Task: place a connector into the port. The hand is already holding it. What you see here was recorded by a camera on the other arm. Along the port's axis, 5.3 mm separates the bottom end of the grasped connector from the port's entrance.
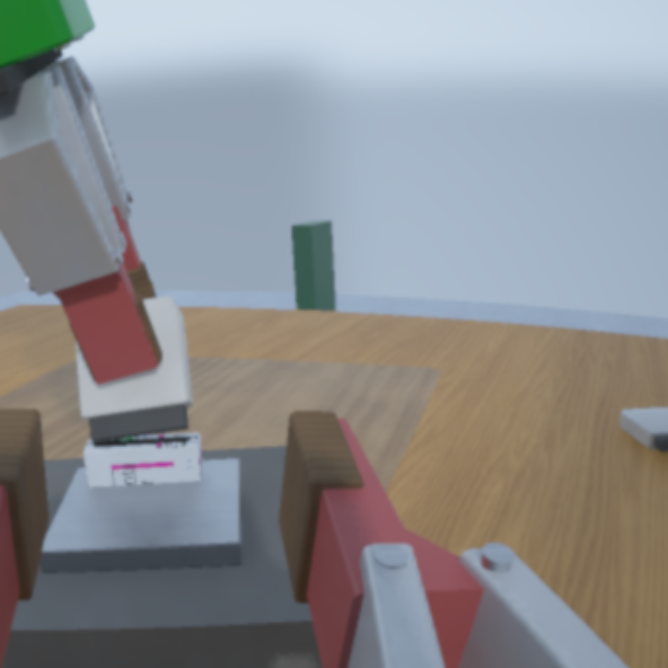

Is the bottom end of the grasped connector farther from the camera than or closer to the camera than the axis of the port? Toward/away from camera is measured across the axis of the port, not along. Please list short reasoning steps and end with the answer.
Bottom at (139, 434), port at (141, 441)
Gap along the axis ≈ 5.3 mm
Pushed straight in, it lands at (141, 449)
Its miss has a component of 7.3 px closer to the camera
Scale that way ≈ 0.99 px/mm
Offset = 7.3 / 0.99 = 7.4 mm
Final answer: Closer
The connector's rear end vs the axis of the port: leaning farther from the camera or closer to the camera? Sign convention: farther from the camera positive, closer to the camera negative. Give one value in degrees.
32
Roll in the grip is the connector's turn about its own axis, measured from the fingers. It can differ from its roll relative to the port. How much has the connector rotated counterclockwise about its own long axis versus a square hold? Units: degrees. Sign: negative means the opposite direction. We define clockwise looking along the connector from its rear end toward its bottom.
-4
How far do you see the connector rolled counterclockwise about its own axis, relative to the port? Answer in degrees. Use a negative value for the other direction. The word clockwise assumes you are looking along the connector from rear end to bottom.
-3
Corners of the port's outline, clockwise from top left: (95, 441), (191, 435), (190, 442), (92, 448)
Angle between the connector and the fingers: 46 degrees
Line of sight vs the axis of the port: 70 degrees
